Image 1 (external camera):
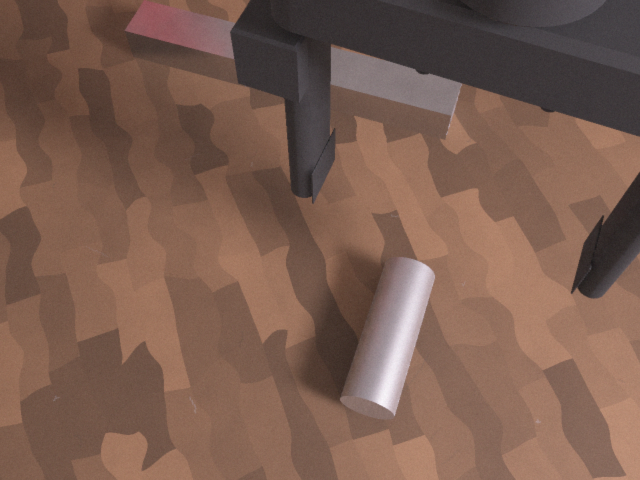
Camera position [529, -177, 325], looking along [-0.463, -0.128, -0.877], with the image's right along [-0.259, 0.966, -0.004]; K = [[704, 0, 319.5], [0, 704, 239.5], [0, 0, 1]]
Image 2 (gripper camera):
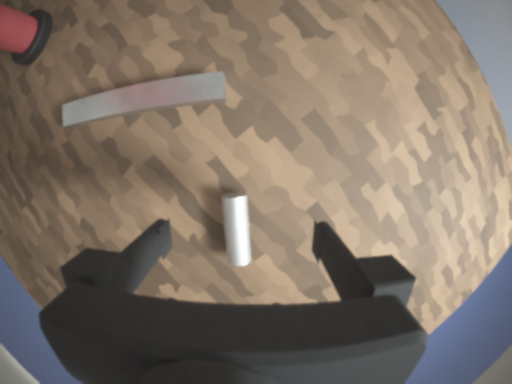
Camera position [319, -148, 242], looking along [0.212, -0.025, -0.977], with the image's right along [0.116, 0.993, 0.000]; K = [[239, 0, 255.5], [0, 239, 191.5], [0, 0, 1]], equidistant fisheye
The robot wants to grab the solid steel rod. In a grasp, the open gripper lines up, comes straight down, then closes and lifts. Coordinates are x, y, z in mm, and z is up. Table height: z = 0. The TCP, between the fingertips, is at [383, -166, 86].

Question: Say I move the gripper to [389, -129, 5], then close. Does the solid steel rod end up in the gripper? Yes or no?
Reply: No

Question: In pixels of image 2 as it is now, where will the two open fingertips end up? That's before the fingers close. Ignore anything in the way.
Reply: [231, 205] and [329, 206]

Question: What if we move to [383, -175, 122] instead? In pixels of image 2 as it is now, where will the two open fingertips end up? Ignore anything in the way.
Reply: [139, 255] and [310, 261]

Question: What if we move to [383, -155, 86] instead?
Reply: [184, 232] and [326, 233]
